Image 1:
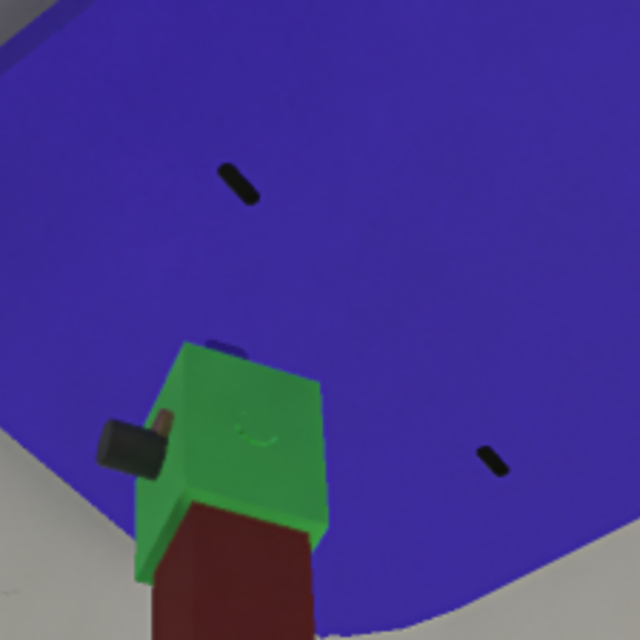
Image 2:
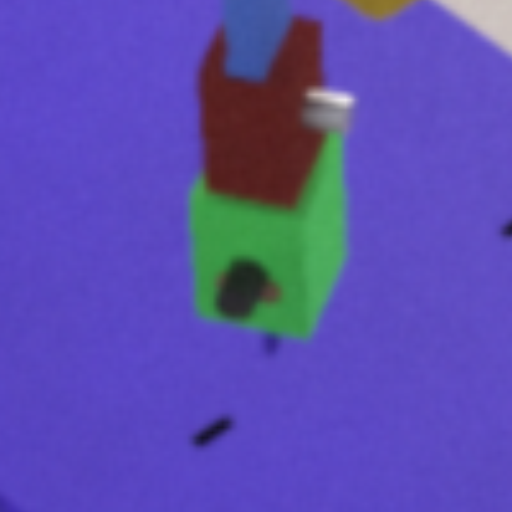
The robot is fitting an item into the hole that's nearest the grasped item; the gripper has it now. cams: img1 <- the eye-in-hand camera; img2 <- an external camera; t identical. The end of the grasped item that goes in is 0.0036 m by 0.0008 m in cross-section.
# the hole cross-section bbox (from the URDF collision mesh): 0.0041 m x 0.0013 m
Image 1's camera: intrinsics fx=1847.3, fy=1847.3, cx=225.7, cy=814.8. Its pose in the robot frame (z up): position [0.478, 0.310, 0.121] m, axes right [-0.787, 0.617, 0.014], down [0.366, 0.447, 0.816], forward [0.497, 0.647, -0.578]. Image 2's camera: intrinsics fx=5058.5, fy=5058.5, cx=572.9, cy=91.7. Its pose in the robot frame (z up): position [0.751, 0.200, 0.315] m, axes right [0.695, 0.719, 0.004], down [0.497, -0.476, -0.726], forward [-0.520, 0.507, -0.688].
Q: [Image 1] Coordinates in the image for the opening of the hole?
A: (238, 184)

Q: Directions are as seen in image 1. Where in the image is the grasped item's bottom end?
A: (225, 347)

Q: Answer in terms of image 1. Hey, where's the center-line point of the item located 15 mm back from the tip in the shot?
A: (229, 498)

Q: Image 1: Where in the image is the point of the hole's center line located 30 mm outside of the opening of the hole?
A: (247, 479)

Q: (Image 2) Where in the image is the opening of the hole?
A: (212, 431)

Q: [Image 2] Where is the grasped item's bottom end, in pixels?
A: (275, 343)

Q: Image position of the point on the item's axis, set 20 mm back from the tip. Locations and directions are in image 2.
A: (265, 166)

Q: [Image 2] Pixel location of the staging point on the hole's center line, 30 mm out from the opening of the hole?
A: (195, 172)

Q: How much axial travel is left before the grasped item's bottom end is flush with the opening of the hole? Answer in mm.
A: 11.1 mm

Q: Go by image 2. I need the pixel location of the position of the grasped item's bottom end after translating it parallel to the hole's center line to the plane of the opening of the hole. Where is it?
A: (280, 436)

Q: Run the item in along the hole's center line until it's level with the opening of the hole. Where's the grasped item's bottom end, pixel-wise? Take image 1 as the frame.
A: (223, 247)

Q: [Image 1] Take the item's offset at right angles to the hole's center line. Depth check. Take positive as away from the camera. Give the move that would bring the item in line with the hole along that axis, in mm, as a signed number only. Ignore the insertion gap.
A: -5.5

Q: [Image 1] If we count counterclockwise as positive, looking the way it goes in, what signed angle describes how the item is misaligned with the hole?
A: 30°
